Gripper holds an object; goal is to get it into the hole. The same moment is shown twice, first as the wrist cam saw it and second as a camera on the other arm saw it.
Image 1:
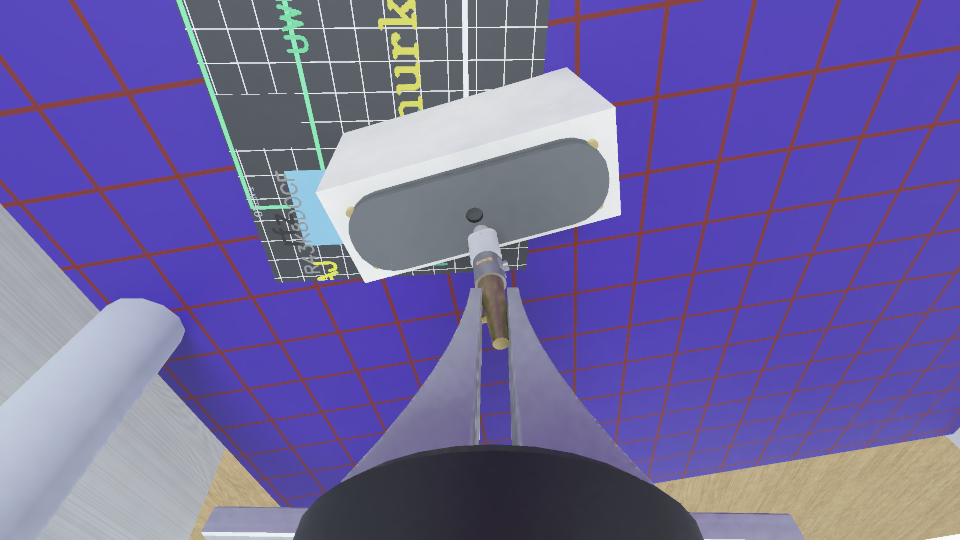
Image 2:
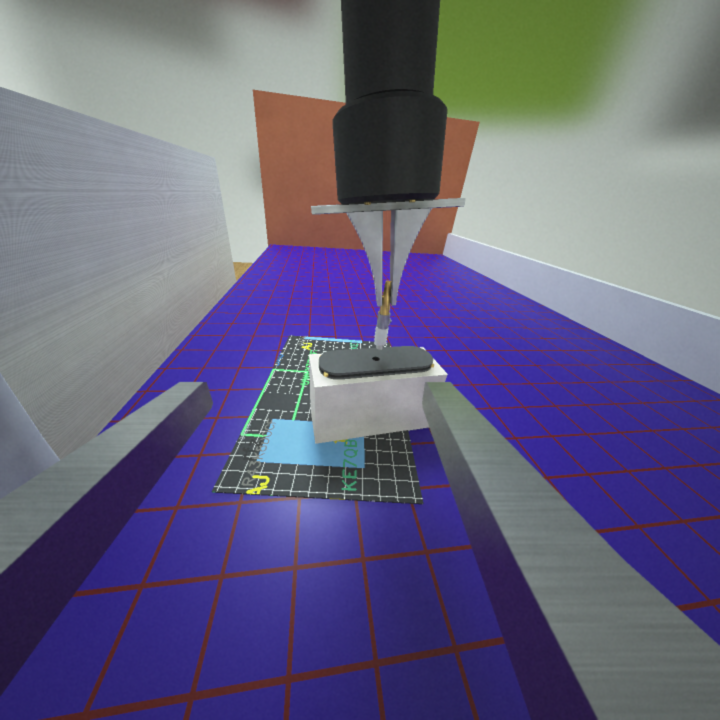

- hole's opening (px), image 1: (474, 215)
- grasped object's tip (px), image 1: (481, 231)
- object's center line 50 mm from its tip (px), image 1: (493, 300)
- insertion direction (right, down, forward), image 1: [-0.10, -0.60, 0.80]
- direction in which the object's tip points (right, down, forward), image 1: [-0.09, -0.60, 0.80]
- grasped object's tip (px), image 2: (379, 347)
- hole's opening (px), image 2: (376, 358)
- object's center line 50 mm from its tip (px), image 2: (385, 304)
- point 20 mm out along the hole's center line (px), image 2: (378, 343)
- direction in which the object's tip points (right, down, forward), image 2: [-0.07, 0.85, 0.53]
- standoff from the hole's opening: 14.7 mm
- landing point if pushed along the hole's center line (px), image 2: (377, 359)
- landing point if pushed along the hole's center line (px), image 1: (478, 215)
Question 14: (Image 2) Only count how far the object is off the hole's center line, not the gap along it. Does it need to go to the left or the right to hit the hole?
left
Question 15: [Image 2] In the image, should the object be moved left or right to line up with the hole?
Left
